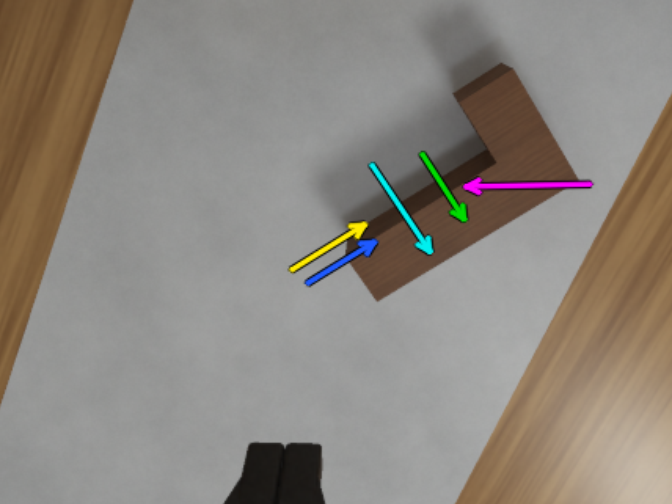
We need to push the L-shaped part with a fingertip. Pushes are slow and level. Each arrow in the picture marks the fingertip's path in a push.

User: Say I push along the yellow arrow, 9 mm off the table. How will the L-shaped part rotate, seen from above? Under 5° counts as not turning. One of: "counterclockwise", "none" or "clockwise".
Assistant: none
